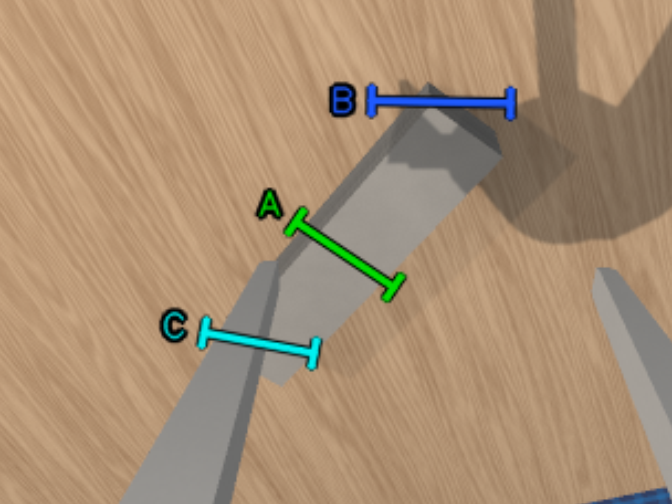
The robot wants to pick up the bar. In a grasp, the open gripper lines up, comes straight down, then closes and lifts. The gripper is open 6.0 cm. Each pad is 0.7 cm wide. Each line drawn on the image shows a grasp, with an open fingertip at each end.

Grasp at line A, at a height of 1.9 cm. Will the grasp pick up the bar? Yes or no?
Yes
